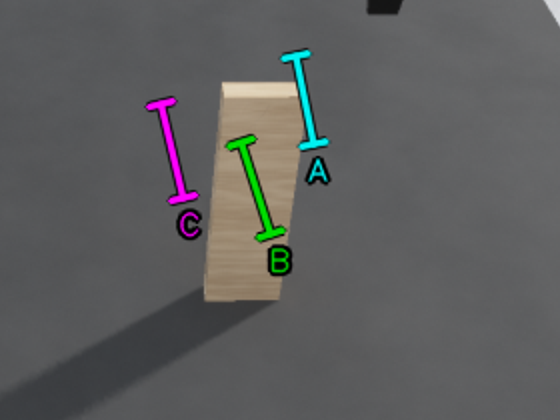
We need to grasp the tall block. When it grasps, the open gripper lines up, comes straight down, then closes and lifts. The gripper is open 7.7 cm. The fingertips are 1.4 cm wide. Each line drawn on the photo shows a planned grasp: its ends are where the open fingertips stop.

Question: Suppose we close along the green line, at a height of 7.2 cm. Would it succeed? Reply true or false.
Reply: true
